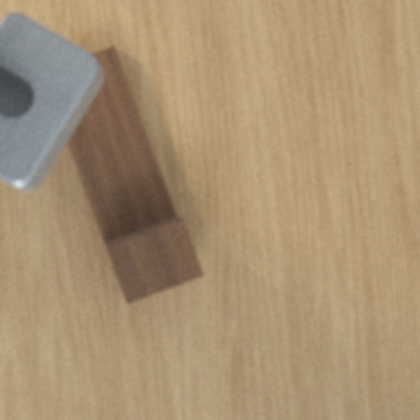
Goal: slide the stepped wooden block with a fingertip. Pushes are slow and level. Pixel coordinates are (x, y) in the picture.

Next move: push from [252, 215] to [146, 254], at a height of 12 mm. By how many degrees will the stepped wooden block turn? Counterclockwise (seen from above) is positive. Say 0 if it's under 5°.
-31

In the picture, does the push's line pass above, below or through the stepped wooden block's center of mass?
Below it

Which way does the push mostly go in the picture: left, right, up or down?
left
